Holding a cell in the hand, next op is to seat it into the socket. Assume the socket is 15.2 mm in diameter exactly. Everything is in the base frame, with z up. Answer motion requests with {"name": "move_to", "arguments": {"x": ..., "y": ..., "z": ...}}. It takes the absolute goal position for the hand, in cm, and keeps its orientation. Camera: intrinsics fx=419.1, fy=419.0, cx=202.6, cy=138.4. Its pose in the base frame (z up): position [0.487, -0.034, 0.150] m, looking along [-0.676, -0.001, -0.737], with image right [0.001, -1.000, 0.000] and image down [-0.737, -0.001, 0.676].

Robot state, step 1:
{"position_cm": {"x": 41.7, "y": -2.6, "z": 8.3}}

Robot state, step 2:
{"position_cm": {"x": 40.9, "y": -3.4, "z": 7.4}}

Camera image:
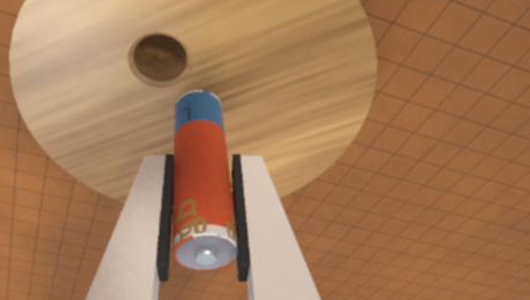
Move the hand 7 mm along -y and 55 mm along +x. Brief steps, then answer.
Now at {"x": 40.9, "y": -3.4, "z": 7.4}
Move by {"x": 5.5, "y": -0.7, "z": 0.0}
x: 40.9 + 5.5 = 46.4
y: -3.4 - 0.7 = -4.1
z: 7.4 + 0.0 = 7.4
Answer: {"name": "move_to", "arguments": {"x": 46.4, "y": -4.1, "z": 7.4}}

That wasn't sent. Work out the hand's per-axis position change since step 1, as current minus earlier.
{"x": -0.8, "y": -0.8, "z": -0.9}
